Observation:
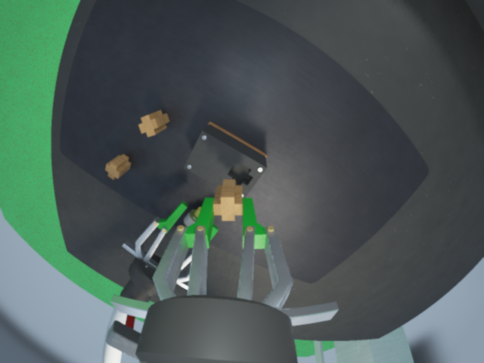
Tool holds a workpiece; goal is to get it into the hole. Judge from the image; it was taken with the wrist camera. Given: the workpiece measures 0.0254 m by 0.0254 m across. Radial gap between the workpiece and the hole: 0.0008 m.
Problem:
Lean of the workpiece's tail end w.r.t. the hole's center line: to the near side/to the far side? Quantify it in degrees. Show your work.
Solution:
If it were straight, the workpiece would be seen about 32° from end-on
It's seen about 31° from end-on
Its tail end leans 32 - 31 = 1° to the near side, so its leading end points to the far side
Final answer: Near side, 1 deg
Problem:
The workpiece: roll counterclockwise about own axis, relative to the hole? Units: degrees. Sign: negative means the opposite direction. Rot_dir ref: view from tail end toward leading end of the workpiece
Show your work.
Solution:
Across its leading end, its midline runs from (217, 190) to (242, 190)
Matched to the hole, that would run from (218, 184) to (240, 195)
So it's rolled about 31° counterclockwise
Final answer: 31
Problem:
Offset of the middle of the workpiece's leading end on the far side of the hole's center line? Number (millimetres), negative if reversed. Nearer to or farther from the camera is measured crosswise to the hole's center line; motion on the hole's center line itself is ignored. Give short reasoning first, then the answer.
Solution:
Leading end at (229, 190), hole at (240, 175)
Gap along the axis ≈ 28.5 mm
Pushed straight in, it lands at (232, 177)
Its miss has a component of 3.1 px to the far side
Scale that way ≈ 0.78 px/mm
Offset = 3.1 / 0.78 = 4.0 mm
Final answer: 4.0
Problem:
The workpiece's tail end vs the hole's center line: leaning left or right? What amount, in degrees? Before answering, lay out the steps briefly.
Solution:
Leading end at (229, 190)
30 mm back along its center line: (228, 207)
If it were straight, that would be at (225, 207)
The difference has a component of 2.4 px right
At about 1.12 px/mm, that's 2.4 / 1.12 = 2.1 mm
Its tail end leans asin(2.1 / 30) = 4° that way, so its leading end points left
Final answer: Right, 4 deg
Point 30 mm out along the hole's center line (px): (237, 189)
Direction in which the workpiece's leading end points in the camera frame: [0.00, -0.47, 0.88]
